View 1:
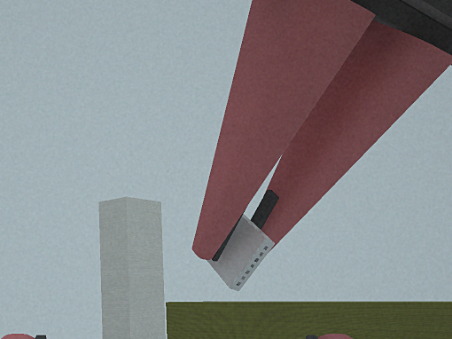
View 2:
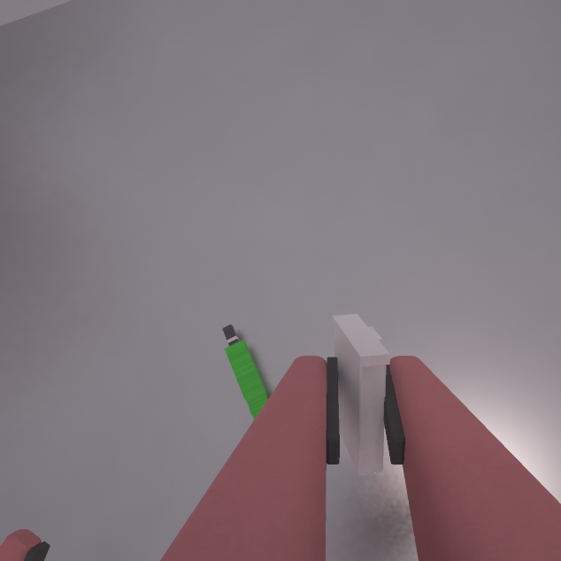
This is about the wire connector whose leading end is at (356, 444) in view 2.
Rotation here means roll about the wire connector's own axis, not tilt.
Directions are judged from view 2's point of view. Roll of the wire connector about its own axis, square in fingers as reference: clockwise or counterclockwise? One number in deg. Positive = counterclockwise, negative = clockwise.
13

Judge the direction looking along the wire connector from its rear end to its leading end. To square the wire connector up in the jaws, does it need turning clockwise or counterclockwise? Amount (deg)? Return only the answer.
13 degrees clockwise

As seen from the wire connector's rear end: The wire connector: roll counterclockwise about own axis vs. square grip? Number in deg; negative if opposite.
13

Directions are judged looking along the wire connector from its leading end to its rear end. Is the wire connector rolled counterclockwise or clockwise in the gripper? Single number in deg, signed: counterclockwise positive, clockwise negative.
-13
